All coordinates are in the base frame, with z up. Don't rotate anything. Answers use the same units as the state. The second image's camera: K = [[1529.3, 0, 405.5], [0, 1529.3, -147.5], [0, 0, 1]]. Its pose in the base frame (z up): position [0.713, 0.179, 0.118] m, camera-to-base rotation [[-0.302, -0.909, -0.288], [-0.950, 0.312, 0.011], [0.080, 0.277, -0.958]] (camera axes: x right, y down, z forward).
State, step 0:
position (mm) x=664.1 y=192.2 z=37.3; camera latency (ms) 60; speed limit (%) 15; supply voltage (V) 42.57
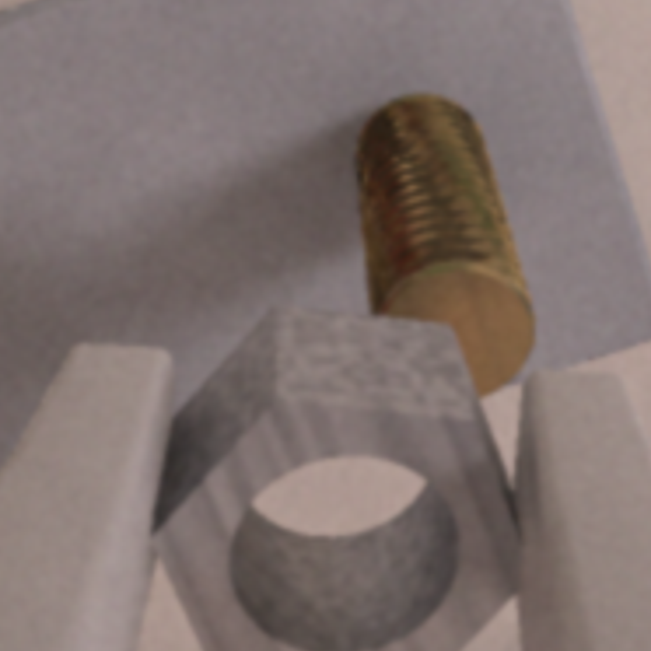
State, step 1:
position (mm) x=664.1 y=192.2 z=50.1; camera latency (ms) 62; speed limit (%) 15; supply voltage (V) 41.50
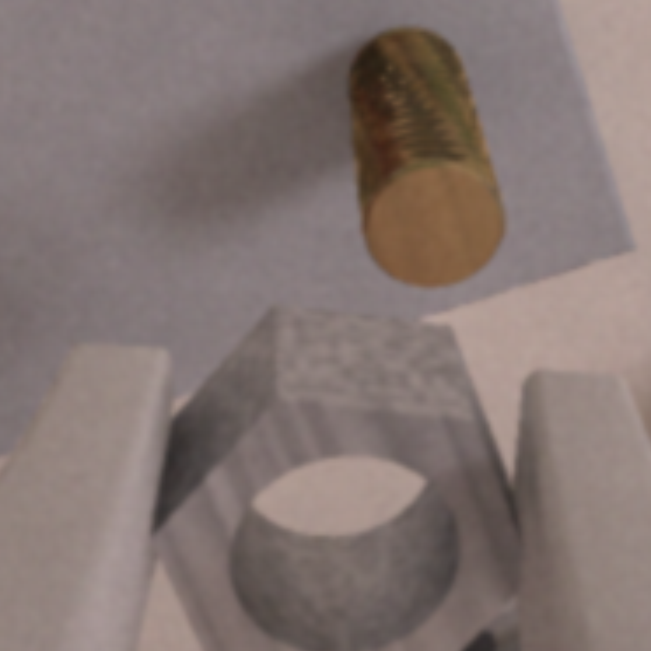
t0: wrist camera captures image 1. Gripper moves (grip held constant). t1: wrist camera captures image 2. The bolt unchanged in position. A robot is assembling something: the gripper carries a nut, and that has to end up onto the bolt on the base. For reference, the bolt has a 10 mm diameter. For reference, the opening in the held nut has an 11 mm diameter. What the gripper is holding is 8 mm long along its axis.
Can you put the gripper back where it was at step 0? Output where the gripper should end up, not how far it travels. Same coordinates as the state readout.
x=664.1 y=192.2 z=37.3

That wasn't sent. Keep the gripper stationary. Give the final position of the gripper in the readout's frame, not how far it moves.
x=664.1 y=192.2 z=50.1
